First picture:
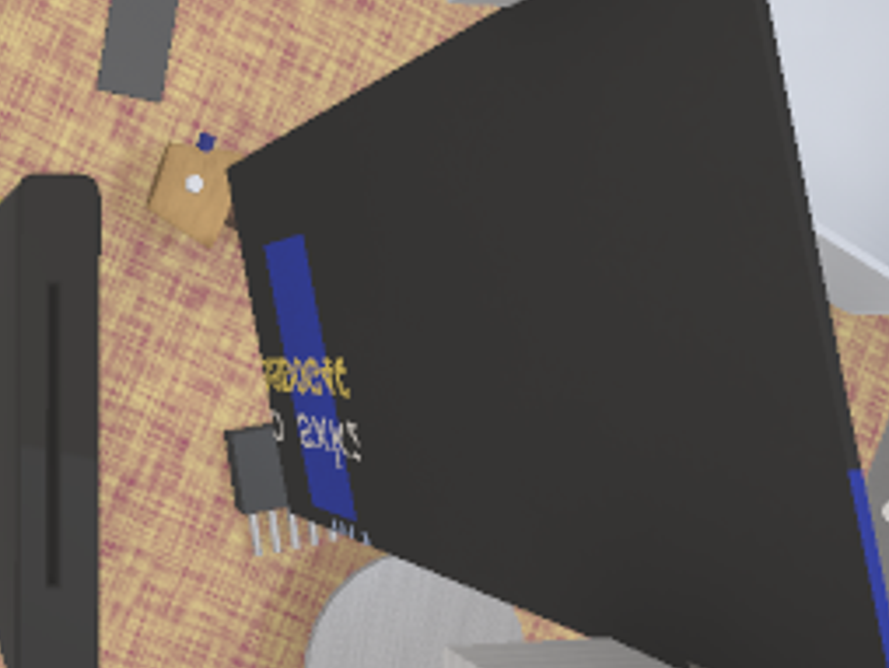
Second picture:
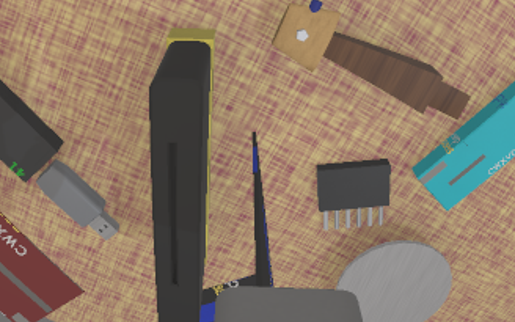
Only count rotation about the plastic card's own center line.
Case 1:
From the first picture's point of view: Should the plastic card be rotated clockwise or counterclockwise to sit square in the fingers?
Clockwise
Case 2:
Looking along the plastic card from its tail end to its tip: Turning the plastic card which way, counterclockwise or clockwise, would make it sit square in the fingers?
Clockwise
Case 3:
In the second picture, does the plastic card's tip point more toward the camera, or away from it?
Away
